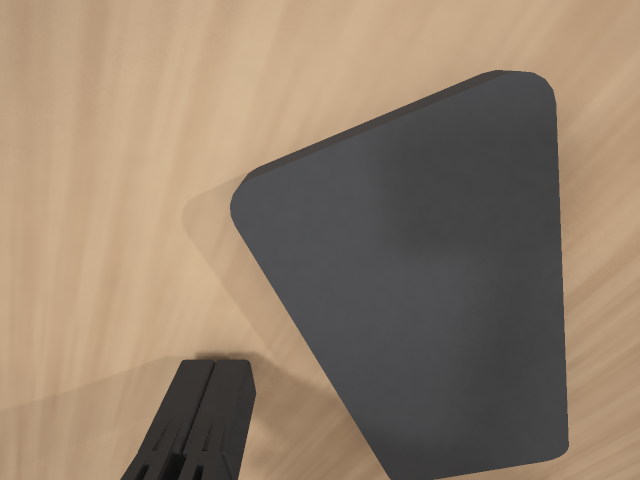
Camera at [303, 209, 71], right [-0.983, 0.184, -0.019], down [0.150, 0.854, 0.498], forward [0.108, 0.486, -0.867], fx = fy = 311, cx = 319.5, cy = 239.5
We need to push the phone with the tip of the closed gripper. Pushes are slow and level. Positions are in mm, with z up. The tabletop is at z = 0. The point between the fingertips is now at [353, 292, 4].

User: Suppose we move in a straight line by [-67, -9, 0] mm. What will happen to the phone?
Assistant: It slides, and turns clockwise by about 20° (seen from above).
